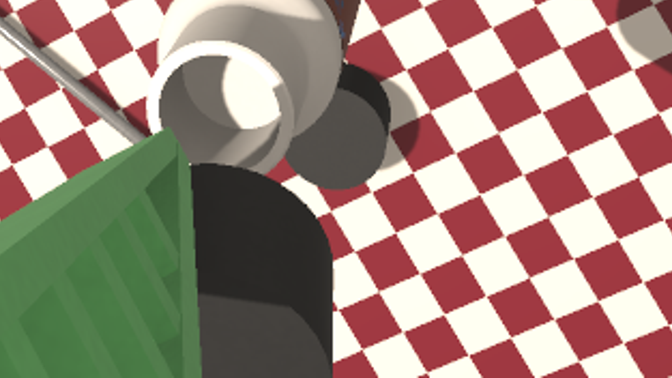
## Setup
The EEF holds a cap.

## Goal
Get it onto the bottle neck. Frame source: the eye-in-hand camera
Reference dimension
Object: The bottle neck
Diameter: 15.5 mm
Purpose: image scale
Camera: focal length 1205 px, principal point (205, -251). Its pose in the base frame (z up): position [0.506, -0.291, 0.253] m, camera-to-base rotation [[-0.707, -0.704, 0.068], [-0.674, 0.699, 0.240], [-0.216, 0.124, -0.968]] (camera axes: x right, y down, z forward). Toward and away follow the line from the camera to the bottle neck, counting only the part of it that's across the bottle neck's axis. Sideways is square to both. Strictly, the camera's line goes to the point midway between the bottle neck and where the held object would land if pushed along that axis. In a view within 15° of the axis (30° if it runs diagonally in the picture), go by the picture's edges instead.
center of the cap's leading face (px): (217, 259)
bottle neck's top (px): (218, 114)
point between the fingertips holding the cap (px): (203, 297)
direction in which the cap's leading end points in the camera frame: [0.11, -0.30, 0.95]
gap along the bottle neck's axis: 14 mm
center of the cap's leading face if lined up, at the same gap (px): (185, 181)
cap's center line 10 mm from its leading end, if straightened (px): (192, 324)
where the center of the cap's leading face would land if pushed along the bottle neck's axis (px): (246, 184)

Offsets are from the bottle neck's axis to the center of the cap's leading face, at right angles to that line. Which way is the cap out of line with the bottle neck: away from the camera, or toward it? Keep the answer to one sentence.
It is out of line away from the camera.

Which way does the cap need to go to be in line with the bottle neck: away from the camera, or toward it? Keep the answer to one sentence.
It needs to go toward the camera.

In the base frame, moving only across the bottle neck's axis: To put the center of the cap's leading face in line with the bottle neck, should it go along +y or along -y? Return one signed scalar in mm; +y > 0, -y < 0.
-3

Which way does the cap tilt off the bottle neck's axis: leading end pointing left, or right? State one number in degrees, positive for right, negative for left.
-9

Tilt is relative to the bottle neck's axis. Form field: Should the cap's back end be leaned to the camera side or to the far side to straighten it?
The back end should be leaned 7° to the camera side.

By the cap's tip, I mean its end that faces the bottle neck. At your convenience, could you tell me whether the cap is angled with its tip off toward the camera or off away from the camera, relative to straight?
Toward

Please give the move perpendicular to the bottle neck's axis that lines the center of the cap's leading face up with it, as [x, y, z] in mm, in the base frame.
[7.1, -3.2, 0.0]

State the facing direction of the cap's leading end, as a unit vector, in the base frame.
[0.20, -0.05, -0.98]
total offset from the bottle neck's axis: 8 mm
